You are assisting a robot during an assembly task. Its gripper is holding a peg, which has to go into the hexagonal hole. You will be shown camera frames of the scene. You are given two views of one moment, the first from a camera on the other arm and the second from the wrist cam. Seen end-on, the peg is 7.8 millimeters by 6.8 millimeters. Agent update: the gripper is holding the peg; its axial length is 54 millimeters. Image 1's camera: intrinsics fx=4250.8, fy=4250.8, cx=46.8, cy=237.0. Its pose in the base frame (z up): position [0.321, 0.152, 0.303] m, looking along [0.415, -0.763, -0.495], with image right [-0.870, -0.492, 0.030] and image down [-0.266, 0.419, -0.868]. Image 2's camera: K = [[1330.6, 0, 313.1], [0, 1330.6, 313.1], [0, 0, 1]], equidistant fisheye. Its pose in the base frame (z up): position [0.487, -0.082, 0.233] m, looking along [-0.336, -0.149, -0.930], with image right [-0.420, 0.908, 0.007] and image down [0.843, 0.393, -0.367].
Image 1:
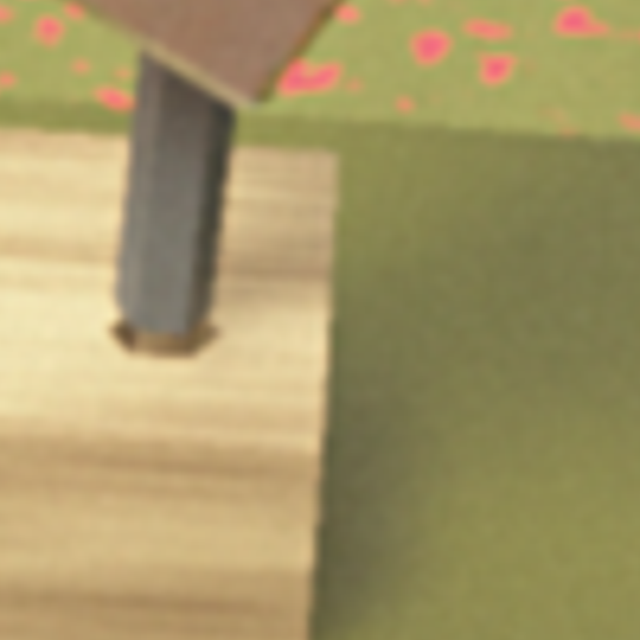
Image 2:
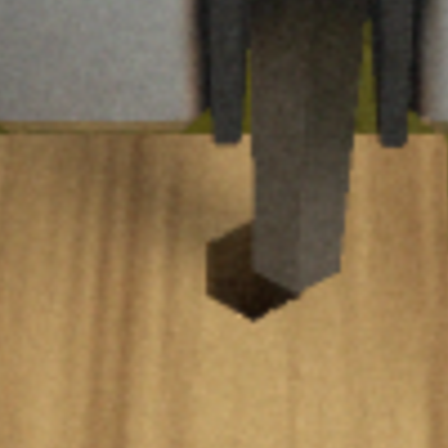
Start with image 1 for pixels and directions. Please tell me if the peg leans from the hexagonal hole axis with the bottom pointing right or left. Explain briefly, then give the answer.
Bottom at (161, 310)
20 mm back along its center line: (188, 85)
If it were straight, that would be at (172, 80)
The difference has a component of 15.5 px right
At about 13.4 px/mm, that's 15.5 / 13.4 = 1.2 mm
Its tail end leans asin(1.2 / 20) = 3° that way, so its bottom points left
Final answer: left
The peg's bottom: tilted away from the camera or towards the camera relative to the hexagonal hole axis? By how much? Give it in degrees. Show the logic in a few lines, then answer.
If it were straight, the peg would be seen about 59° from end-on
It's seen about 58° from end-on
Its tail end leans 59 - 58 = 1° towards the camera, so its bottom points away from the camera
Final answer: away, 1 deg
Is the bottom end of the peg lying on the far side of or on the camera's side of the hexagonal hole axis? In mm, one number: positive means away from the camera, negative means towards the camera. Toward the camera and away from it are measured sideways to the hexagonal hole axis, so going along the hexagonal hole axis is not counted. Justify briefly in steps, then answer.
Image 1: bottom at (161, 310), hexagonal hole at (163, 330)
Image 2: bottom at (297, 251), hexagonal hole at (254, 269)
Let g be the gap along the axis, d the offset away from image 1's camera, and s the offset to the right in image 1
s ≈ -0.2 mm
In image 1 it looks 1.5 mm out along the axis: 0.86 g + 0.51 d = 1.5
In image 2 it looks 3.5 mm across the axis (right is positive): -1.0 d + 0.06 s = 3.5
Solving: g = 3.8 mm, d = -3.5 mm
Final answer: -3.5
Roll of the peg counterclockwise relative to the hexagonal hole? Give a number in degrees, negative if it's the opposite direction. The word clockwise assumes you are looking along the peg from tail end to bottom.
0
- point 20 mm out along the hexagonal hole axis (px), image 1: (174, 104)
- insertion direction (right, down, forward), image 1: [-0.03, 0.87, 0.50]
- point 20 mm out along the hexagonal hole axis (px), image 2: (244, 153)
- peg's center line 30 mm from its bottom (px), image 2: (307, 21)
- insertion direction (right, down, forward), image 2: [-0.01, 0.37, 0.93]
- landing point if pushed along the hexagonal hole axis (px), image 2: (297, 270)
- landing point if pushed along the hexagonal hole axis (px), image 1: (159, 353)
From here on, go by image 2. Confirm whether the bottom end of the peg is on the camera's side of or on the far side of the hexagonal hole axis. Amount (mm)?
camera's side, 0.3 mm
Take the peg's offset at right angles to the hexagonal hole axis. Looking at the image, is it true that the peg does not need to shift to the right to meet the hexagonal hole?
Yes
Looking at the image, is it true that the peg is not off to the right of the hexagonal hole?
No
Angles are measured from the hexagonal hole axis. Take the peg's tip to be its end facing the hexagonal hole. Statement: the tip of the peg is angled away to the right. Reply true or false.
false
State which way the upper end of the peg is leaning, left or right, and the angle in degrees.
Right, 2 degrees
